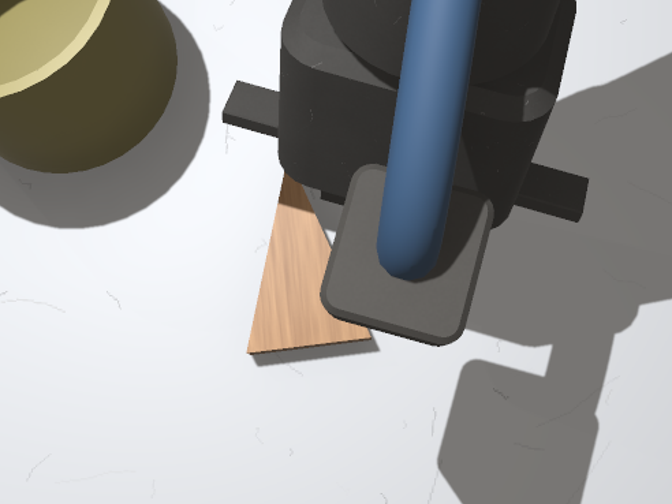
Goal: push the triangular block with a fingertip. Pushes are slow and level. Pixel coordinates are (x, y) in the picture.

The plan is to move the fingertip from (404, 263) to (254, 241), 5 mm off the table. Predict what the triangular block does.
It slides, and turns counterclockwise by about 45° (seen from above).
